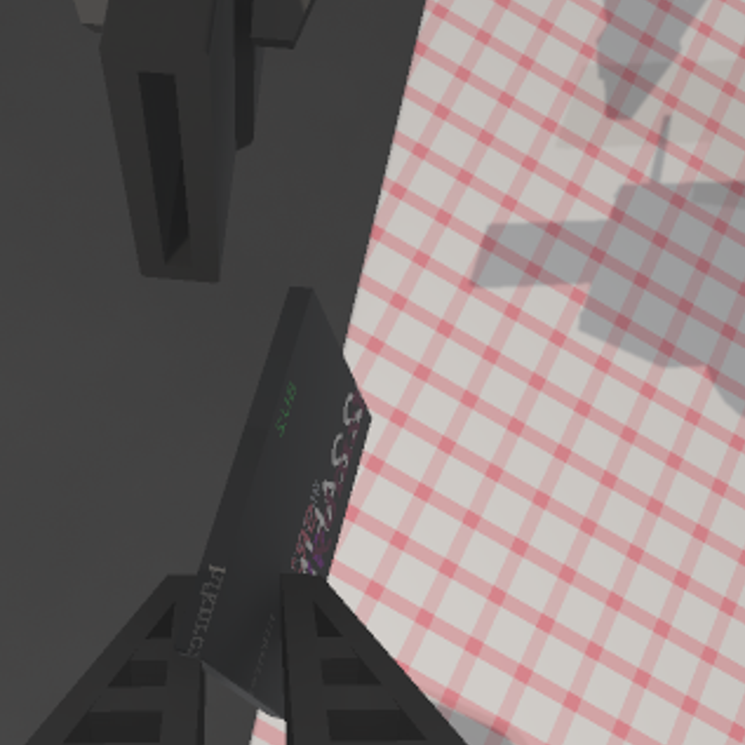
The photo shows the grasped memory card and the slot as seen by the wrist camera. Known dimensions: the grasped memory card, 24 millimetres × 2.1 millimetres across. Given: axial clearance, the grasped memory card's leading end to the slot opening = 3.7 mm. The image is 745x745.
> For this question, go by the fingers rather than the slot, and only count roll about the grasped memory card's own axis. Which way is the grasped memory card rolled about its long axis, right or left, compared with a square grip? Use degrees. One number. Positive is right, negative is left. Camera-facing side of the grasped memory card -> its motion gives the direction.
-19
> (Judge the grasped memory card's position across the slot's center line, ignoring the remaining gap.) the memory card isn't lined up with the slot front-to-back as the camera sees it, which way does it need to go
forward, toward the camera
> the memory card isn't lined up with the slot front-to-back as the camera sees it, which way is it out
back, away from the camera
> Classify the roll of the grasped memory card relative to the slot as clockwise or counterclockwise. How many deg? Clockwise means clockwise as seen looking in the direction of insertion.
19 degrees counterclockwise
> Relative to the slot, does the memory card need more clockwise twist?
Yes.
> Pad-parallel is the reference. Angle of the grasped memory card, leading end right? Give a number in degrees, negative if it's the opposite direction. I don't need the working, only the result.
17
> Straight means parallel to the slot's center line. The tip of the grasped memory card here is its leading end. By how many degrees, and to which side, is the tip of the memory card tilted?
11° to the right
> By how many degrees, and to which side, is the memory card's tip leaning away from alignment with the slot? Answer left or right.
11 degrees, right
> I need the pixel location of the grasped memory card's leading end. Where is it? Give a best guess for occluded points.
(335, 356)
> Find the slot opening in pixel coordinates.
(169, 183)
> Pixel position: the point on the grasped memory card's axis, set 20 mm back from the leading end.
(276, 555)
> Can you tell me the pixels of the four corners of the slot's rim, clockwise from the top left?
(137, 71), (174, 74), (192, 267), (164, 265)
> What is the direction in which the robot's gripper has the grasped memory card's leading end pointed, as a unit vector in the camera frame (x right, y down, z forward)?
[0.28, -0.90, 0.33]
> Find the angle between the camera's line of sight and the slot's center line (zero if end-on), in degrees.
55
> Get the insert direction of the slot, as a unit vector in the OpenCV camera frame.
[0.10, -0.93, 0.34]
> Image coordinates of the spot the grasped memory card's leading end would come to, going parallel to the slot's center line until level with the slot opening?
(338, 321)
